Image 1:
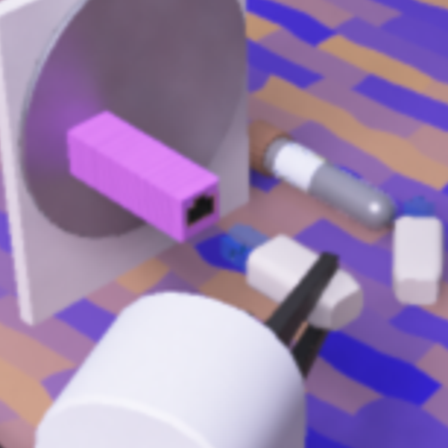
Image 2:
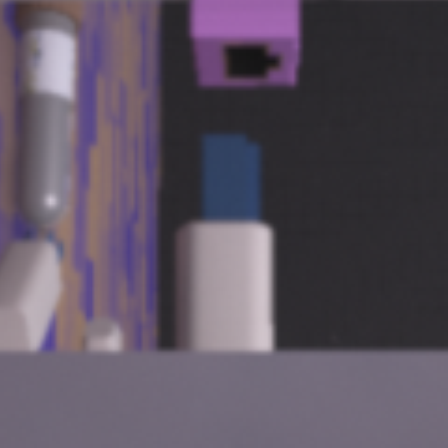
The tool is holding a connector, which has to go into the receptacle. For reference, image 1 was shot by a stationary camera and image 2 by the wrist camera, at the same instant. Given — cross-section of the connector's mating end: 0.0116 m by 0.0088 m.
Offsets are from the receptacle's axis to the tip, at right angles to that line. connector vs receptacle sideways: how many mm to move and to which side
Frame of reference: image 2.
3.5 mm, right
